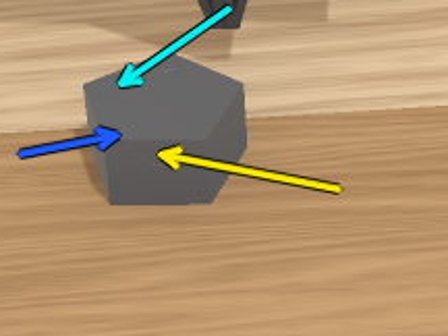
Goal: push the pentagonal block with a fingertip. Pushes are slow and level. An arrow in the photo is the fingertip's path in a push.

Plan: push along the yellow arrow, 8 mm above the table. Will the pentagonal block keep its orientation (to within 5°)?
No
